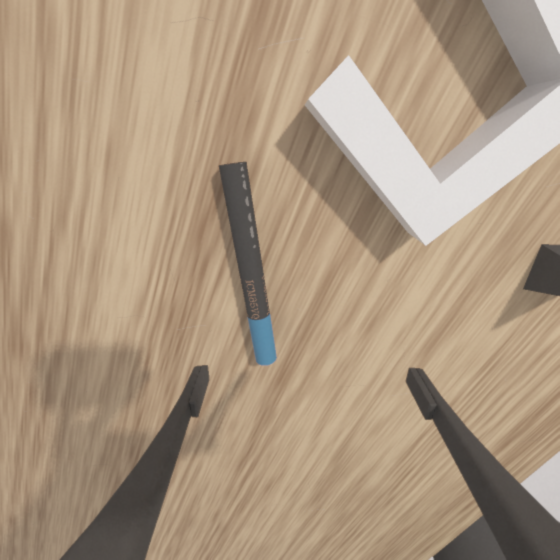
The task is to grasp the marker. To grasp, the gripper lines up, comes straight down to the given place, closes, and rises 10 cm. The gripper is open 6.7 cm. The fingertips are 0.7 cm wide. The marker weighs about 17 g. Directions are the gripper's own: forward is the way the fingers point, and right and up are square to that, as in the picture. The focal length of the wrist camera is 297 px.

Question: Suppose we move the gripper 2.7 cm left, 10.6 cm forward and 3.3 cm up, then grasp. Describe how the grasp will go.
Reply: It's held firmly, and lifts cleanly.

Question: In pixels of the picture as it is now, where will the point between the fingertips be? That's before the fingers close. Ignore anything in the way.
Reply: (252, 209)

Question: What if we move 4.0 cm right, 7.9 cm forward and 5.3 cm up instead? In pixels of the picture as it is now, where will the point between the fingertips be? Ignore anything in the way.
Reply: (379, 181)

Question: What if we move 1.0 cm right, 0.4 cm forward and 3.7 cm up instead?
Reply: (348, 267)

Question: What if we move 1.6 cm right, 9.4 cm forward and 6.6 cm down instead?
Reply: (314, 351)

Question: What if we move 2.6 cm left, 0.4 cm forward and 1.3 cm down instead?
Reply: (234, 390)
